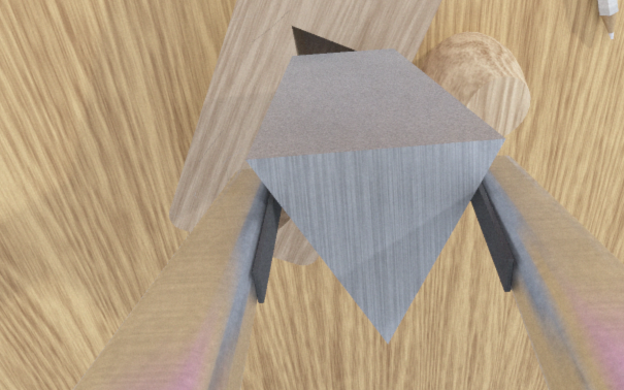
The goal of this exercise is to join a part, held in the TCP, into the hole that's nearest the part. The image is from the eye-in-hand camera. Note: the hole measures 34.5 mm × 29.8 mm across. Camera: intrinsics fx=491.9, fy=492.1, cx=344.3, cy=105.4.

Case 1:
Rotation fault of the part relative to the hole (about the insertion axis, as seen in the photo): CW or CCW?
CCW
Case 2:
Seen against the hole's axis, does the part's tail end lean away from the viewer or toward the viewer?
toward
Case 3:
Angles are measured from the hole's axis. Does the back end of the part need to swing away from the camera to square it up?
Yes
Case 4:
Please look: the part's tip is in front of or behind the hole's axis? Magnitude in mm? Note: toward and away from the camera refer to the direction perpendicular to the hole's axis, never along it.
0.3 mm behind
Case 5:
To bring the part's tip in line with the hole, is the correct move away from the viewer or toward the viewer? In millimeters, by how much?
0.3 mm toward
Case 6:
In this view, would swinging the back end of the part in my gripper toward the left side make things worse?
No
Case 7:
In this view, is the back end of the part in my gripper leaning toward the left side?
No
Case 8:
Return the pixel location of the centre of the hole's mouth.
[328, 68]
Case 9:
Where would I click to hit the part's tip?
[345, 81]
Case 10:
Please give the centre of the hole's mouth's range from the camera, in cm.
17.5 cm
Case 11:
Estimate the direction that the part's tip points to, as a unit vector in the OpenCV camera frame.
[-0.05, -0.23, 0.97]
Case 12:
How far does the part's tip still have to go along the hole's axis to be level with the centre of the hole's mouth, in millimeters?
11.4 mm
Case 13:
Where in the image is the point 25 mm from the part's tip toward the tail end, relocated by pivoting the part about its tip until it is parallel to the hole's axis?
[346, 111]
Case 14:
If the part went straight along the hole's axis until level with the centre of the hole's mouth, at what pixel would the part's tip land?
[344, 69]
